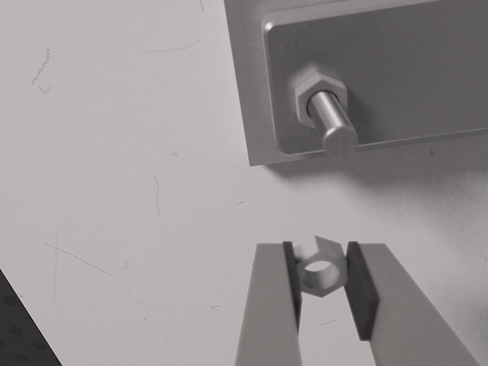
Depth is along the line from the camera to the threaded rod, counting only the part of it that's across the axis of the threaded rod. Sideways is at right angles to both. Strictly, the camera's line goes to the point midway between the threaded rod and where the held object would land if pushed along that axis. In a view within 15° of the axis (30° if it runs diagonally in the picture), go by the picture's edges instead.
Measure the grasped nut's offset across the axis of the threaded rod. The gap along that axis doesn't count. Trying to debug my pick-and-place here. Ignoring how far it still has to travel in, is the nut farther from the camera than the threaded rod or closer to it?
Farther
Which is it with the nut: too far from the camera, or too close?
Too far from the camera, 28.7 mm.
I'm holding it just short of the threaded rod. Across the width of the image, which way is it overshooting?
To the left.
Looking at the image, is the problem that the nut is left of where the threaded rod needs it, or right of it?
It's left of it.
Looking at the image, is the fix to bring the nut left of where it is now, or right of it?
The fix is to bring it right.
